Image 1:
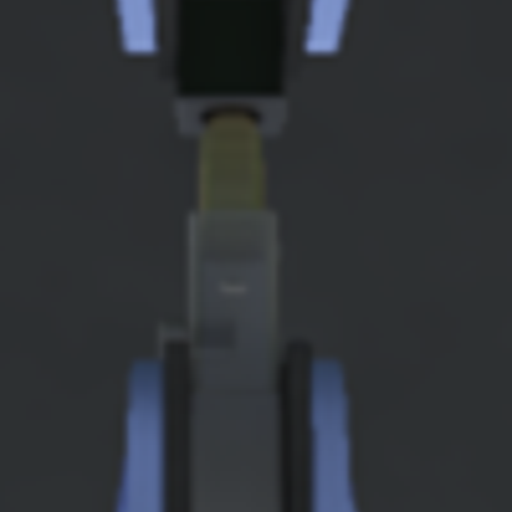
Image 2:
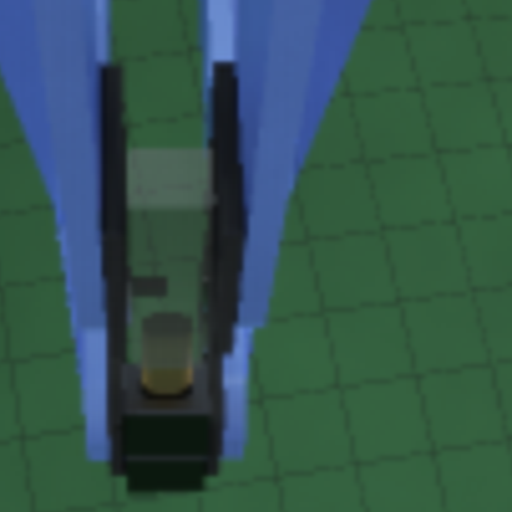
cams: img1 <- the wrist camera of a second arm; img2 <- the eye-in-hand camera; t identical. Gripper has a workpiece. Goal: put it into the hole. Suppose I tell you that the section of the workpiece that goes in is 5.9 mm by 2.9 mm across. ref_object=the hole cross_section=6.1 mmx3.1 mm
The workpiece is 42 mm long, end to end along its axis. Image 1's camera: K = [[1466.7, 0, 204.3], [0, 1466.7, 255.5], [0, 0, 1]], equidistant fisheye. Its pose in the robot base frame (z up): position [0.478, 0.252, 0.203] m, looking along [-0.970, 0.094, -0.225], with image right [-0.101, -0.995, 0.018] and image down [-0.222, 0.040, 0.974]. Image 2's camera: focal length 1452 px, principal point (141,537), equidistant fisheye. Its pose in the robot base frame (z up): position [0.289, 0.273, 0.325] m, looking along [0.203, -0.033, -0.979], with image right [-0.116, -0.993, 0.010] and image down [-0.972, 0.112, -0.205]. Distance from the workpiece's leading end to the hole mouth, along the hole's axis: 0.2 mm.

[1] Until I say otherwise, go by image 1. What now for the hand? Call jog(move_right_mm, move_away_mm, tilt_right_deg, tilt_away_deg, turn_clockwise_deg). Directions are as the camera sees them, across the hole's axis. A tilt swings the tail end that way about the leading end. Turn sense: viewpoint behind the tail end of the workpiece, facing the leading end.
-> jog(0.0, -0.1, 0, 0, 0)
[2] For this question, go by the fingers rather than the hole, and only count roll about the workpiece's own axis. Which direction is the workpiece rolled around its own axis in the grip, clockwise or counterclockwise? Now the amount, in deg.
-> 0.0 deg
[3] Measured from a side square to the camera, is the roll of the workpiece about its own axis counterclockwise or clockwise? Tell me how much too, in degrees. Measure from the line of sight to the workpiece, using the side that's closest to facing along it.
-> Unclear from this view: probably between 20.0 deg clockwise and 20.0 deg counterclockwise. A closer look or another angle would help.
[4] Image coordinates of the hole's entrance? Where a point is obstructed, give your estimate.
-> (230,118)
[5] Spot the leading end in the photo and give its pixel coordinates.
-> (231,120)
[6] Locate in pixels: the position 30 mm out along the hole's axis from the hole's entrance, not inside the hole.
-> (233,413)
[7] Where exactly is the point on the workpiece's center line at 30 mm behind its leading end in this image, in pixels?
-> (235,415)
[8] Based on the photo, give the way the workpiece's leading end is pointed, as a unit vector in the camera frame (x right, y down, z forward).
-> [-0.01, -0.92, 0.40]
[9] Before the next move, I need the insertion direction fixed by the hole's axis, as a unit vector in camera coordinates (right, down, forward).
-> [0.00, -0.92, 0.39]
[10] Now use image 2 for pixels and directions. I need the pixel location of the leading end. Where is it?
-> (166,386)
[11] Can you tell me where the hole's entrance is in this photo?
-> (165,386)
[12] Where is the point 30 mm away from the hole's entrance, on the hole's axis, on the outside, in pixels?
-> (166,247)
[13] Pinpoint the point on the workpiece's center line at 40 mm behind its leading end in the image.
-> (169,189)
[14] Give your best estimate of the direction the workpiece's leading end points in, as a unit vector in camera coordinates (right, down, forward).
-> [0.01, 0.38, 0.93]
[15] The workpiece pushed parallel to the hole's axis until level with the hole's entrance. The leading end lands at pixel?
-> (166,386)
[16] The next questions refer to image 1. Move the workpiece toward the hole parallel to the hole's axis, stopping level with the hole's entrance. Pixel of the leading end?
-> (231,119)
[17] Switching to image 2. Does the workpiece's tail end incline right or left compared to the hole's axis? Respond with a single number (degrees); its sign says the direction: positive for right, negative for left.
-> 0.3
